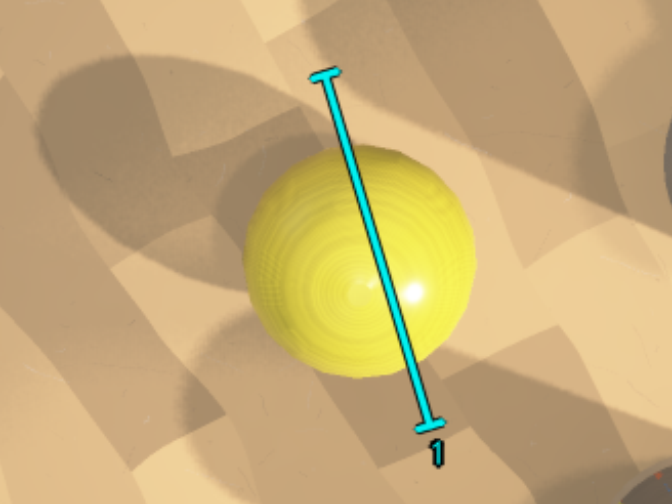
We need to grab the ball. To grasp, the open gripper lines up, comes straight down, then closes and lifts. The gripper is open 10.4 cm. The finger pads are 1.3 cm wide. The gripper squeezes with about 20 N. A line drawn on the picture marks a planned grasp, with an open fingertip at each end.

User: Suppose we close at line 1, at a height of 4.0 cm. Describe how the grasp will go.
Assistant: It's held firmly, and lifts cleanly.
